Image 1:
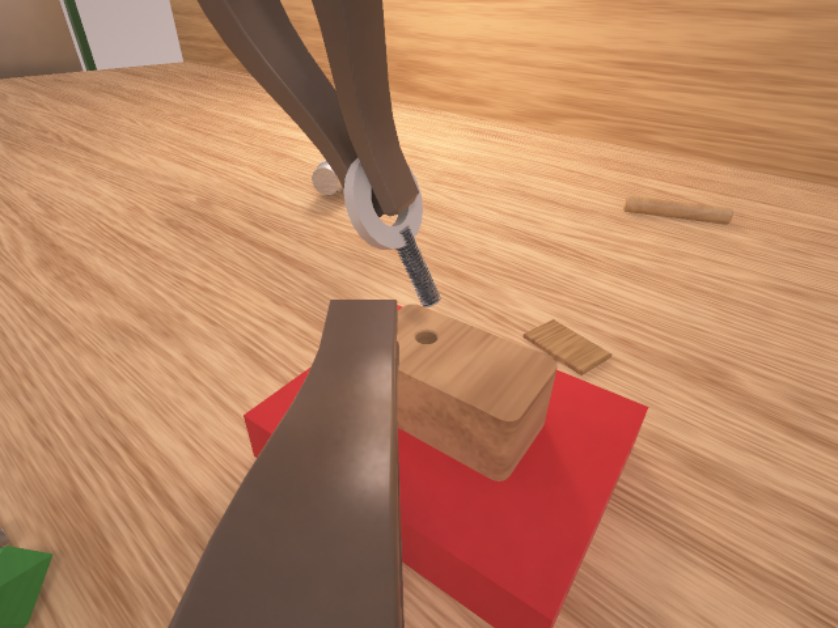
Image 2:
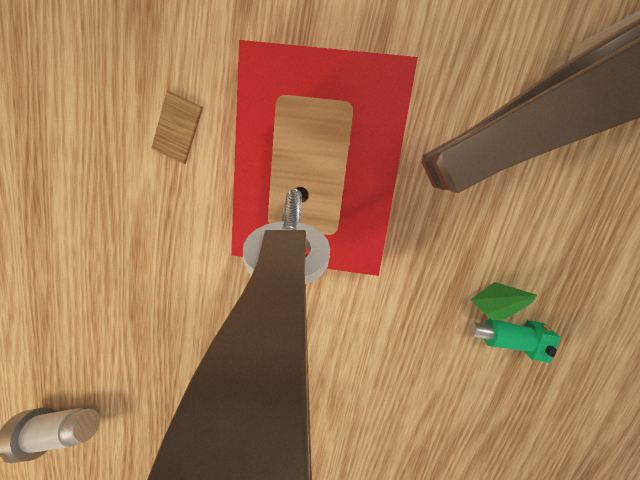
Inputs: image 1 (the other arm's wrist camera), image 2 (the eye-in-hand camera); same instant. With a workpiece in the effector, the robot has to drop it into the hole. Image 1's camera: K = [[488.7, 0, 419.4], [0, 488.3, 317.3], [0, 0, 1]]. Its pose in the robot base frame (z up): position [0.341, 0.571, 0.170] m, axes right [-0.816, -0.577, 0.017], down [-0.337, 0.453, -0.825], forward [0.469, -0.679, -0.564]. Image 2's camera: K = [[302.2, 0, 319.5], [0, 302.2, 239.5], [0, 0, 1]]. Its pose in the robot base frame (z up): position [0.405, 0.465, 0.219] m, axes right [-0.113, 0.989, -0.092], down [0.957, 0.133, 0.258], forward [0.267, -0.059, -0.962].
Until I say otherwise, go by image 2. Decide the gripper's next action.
Swing the workpiece's tail end 5° left and 25° up in the image, pivoting on its tip. Move the workpiece 0.06 cm right and 0.15 cm down in the image. Then guide it straight in.
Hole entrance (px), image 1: (426, 336)
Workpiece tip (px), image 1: (431, 302)
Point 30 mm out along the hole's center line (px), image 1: (428, 269)
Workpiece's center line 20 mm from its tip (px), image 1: (410, 255)
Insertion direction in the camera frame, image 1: [-0.02, 0.83, 0.56]
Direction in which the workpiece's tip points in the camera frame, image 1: [0.39, 0.82, 0.41]
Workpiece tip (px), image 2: (294, 195)
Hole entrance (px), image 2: (300, 195)
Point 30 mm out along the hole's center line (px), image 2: (290, 202)
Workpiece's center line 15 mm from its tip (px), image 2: (292, 213)
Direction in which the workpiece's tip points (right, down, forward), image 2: [0.00, -0.64, 0.77]
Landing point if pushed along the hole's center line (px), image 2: (299, 192)
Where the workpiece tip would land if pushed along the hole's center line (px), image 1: (430, 337)
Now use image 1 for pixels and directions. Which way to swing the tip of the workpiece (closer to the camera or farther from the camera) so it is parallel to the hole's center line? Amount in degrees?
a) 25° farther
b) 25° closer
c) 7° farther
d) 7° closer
c
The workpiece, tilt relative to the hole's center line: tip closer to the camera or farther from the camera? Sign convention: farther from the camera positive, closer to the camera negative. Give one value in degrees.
-7
